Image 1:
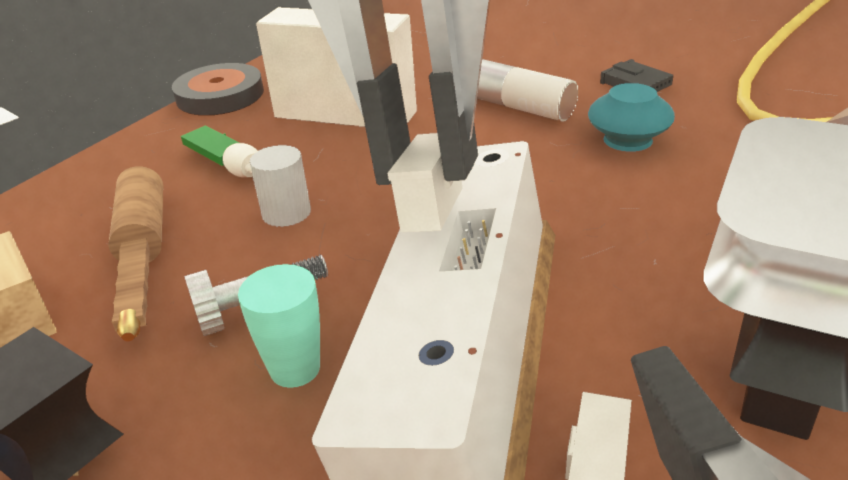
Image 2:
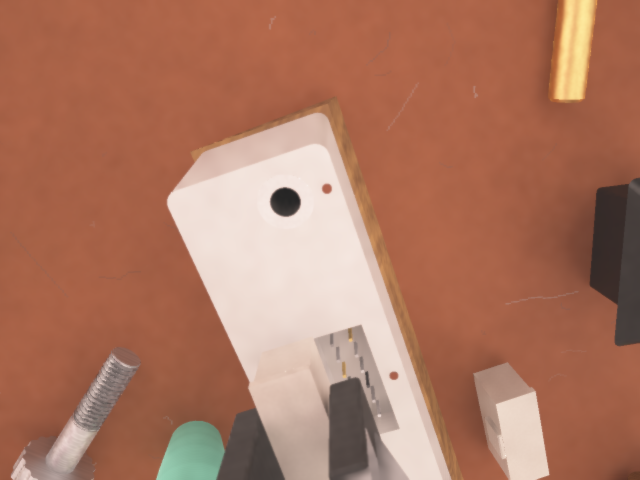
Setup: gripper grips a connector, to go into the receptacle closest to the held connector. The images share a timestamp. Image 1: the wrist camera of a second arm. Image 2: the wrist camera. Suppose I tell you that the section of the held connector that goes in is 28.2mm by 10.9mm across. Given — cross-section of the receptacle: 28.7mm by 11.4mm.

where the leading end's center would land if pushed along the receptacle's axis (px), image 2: (311, 382)
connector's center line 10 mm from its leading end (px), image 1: (427, 176)
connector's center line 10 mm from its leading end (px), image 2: (308, 429)
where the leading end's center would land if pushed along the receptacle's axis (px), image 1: (439, 232)
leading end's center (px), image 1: (433, 209)

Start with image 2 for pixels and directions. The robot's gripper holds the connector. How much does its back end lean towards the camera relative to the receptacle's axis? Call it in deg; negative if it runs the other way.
9.2
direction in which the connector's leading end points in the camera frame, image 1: [0.15, 0.89, 0.42]
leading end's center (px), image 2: (310, 404)
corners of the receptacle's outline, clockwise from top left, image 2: (310, 339), (361, 324), (399, 428), (352, 441)

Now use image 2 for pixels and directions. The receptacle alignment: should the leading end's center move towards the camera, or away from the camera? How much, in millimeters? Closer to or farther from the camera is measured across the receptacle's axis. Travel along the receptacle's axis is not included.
1.0 mm away

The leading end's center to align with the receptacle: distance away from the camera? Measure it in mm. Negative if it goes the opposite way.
1.0
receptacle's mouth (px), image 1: (468, 238)
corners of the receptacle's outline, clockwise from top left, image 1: (458, 211), (496, 208), (481, 269), (438, 271)
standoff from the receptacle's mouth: 7.6 mm

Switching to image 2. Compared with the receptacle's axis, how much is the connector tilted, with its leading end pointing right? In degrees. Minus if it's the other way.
0.3

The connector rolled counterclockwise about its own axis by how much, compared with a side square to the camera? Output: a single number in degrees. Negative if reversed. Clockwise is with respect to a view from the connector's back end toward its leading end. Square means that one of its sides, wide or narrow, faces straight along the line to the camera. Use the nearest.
23.1

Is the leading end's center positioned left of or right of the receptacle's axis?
left

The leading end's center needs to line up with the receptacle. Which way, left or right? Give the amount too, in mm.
10.0 mm right
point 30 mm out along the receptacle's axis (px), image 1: (444, 141)
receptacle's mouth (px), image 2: (356, 385)
